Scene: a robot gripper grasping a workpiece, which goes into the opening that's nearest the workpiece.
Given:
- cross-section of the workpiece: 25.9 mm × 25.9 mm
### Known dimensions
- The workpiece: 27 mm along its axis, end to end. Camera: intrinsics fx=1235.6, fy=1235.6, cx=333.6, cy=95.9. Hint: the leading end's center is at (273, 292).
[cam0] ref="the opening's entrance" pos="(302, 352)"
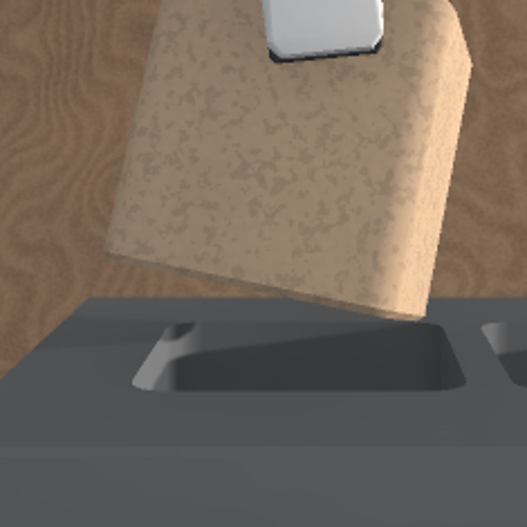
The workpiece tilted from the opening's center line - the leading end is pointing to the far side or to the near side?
near side

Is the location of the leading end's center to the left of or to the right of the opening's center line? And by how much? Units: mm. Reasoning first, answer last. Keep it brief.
Leading end at (273, 292), opening at (302, 352)
Gap along the axis ≈ 5.7 mm
Pushed straight in, it lands at (273, 354)
Its miss has a component of 28.6 px left
Scale that way ≈ 10.79 px/mm
Offset = 28.6 / 10.79 = 2.7 mm
So: 2.7 mm left

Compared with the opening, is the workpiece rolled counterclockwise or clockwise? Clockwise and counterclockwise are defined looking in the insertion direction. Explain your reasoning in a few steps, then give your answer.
Across its leading end, its midline runs from (149, 266) to (404, 320)
Matched to the opening, that would run from (143, 265) to (404, 319)
So it's rolled about 11° clockwise
So: clockwise

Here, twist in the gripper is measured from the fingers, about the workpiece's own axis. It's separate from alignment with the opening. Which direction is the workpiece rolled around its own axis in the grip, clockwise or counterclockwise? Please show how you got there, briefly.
Across its leading end, its midline runs from (149, 266) to (404, 320)
Square in the fingers, that would run from (143, 265) to (404, 319)
So it's rolled about 11° clockwise
So: clockwise

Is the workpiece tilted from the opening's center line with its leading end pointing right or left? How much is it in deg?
12 deg left

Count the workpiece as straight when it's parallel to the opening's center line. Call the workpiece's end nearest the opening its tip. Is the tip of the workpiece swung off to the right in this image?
No.
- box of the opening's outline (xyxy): [125, 321, 470, 391]
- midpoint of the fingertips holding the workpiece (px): (324, 86)
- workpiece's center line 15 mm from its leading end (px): (306, 134)
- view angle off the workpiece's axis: 89 deg
